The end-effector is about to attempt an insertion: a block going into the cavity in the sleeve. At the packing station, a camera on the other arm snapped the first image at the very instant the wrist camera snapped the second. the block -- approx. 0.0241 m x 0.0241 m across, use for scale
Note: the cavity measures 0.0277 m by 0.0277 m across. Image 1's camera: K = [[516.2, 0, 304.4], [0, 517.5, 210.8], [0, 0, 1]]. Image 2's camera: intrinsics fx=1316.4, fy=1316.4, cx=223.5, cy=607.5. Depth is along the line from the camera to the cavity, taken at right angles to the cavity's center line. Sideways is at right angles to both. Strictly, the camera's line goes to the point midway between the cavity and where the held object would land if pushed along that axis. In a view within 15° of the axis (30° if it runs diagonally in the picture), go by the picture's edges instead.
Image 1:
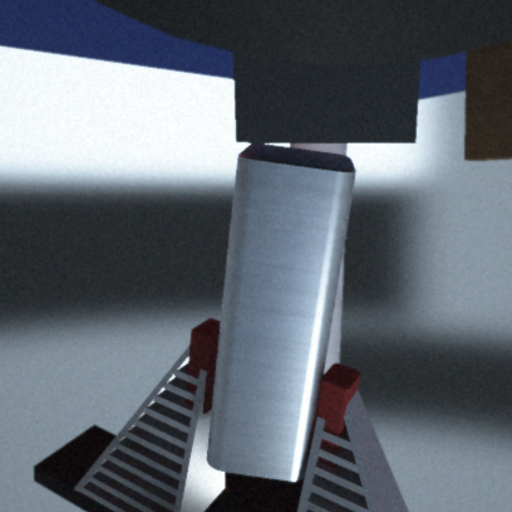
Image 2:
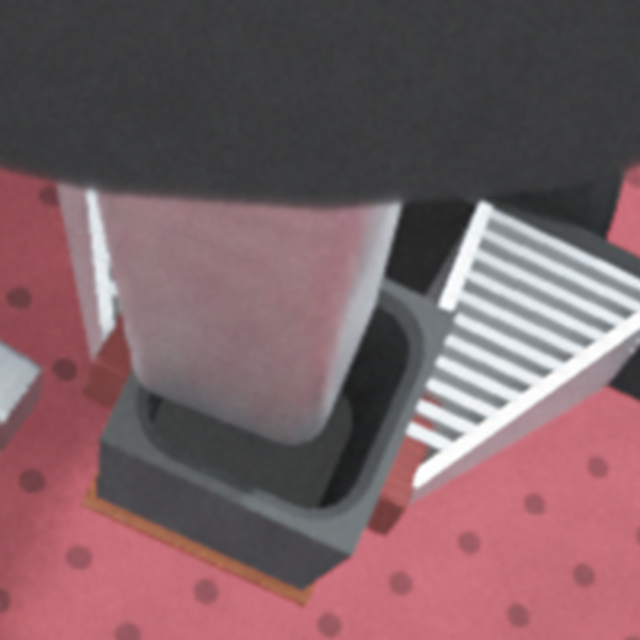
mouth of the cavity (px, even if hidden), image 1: (323, 133)
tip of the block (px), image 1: (299, 155)
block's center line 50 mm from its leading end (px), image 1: (271, 361)
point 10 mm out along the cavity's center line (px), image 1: (323, 179)
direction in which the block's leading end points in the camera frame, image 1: [0.13, -0.96, -0.24]
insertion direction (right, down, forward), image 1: [0.00, -0.97, -0.25]
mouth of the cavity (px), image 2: (282, 375)
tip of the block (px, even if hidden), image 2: (255, 328)
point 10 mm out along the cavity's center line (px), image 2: (295, 350)
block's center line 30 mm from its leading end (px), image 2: (259, 212)
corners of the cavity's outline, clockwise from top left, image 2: (225, 228), (427, 324), (340, 523), (132, 427)
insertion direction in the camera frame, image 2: [-0.11, 0.10, 0.99]
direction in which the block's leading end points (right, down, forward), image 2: [0.01, 0.16, 0.99]
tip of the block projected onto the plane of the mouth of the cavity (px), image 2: (250, 339)
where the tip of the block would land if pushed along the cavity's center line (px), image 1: (299, 135)
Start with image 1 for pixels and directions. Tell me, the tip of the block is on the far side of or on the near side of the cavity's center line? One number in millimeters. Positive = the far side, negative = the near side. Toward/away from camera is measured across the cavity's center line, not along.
-2.4
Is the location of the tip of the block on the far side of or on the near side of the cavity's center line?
near side
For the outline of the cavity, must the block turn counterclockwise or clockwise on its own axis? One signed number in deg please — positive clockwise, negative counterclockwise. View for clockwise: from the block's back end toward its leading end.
1
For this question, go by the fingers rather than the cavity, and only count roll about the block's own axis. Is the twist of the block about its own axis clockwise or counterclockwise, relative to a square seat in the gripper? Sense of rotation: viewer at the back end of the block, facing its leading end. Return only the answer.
clockwise
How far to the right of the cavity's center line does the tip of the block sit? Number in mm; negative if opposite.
-5.3
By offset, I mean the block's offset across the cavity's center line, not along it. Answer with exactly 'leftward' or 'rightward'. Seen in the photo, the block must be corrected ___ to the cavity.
rightward
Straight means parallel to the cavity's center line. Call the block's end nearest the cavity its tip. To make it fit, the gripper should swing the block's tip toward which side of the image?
Left
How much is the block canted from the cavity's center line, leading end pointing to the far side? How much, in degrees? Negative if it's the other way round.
0
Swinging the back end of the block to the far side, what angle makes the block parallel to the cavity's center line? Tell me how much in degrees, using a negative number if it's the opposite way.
0
